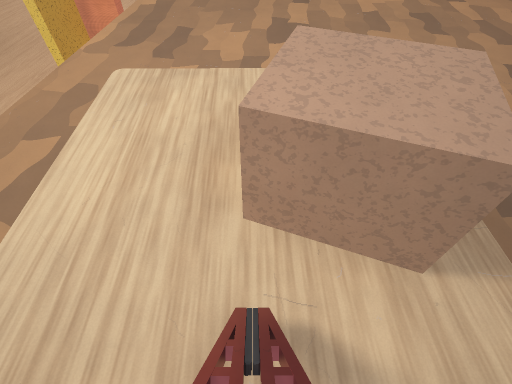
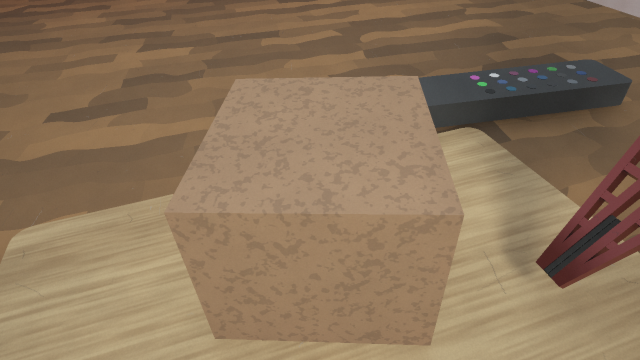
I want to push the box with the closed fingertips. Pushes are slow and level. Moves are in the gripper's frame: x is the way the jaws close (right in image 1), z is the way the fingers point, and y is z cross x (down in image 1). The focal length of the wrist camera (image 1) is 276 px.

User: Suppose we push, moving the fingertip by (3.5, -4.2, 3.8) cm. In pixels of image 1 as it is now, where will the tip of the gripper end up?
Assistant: (319, 200)

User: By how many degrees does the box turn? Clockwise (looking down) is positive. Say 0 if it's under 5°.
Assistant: 0
